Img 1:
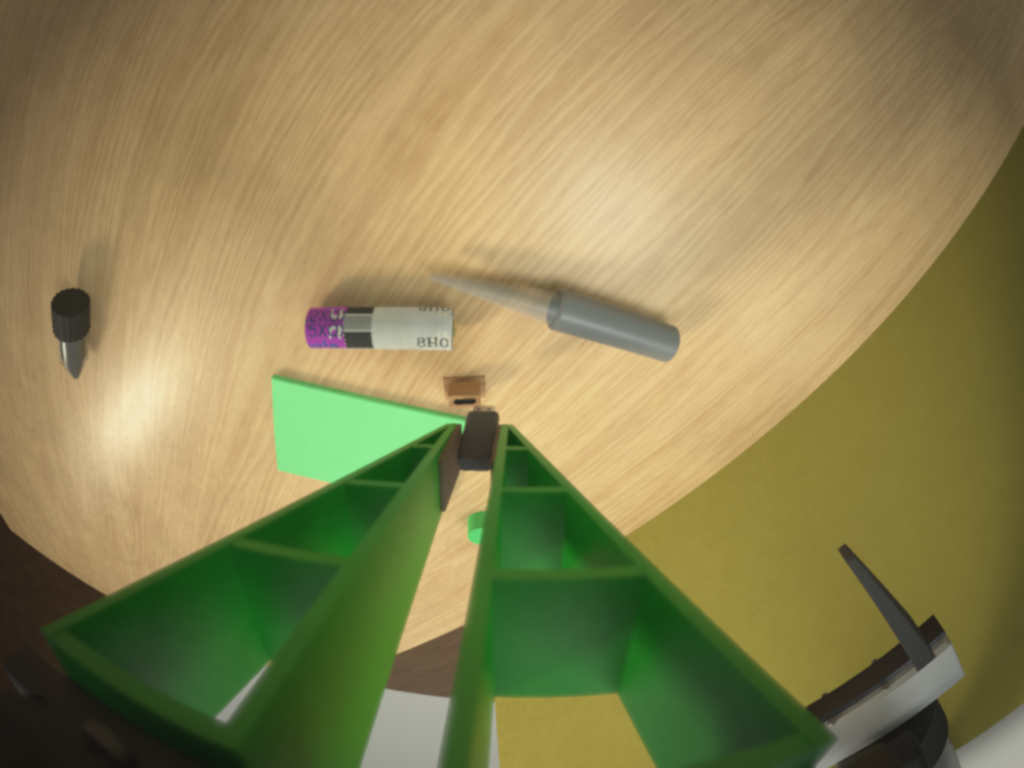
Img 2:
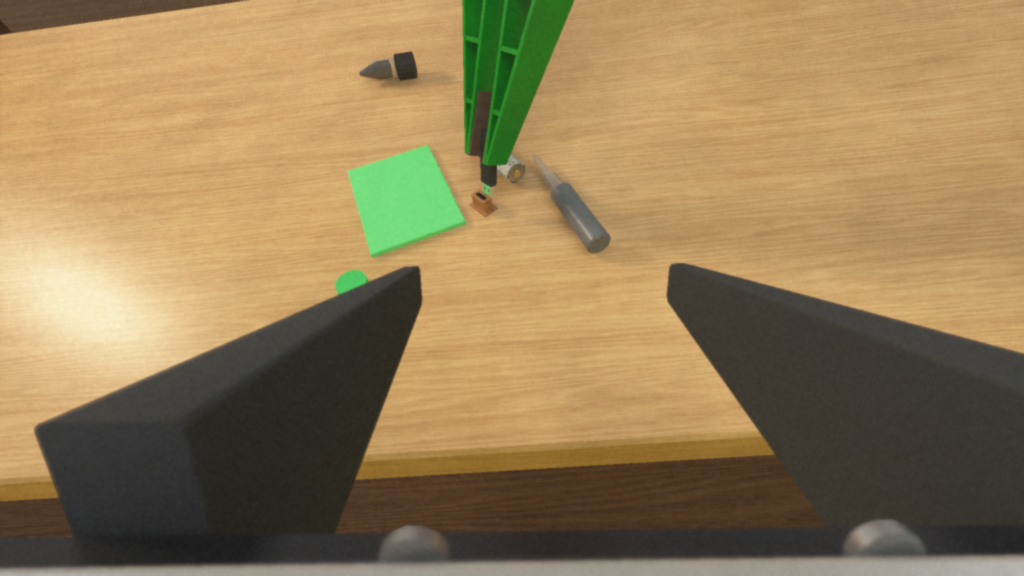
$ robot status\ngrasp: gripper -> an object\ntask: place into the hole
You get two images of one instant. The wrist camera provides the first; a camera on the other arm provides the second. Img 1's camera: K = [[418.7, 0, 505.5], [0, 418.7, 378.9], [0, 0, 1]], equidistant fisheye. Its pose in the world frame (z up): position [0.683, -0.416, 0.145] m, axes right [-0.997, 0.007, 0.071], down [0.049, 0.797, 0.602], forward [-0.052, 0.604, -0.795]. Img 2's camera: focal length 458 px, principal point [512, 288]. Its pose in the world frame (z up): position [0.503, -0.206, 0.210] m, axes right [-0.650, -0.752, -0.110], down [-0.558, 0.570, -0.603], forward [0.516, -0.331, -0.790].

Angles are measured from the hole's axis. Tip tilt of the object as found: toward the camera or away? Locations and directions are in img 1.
As found, the tip is tilted 16° away from the camera.
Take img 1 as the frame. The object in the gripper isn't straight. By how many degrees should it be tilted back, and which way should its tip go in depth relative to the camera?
16°, tip toward the camera
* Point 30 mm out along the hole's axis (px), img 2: [472, 155]
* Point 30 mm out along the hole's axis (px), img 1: [464, 461]
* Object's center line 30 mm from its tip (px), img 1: [477, 451]
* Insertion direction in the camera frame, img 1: [-0.07, -0.60, 0.80]
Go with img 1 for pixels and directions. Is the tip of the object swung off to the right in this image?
Yes.
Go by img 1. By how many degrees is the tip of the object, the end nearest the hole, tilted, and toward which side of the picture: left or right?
6° to the right
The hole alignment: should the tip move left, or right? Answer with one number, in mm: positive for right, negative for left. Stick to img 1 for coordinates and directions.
-7.3
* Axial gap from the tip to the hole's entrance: 5.4 mm
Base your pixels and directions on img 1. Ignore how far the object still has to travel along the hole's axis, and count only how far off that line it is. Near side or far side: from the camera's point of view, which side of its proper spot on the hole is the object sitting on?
Near side
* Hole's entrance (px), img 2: [481, 196]
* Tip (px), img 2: [488, 194]
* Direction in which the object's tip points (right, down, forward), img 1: [0.03, -0.36, 0.93]
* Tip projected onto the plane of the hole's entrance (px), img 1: [484, 398]
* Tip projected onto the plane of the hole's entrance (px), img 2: [489, 200]
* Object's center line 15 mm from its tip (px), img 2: [488, 170]
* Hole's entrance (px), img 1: [464, 401]
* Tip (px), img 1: [484, 408]
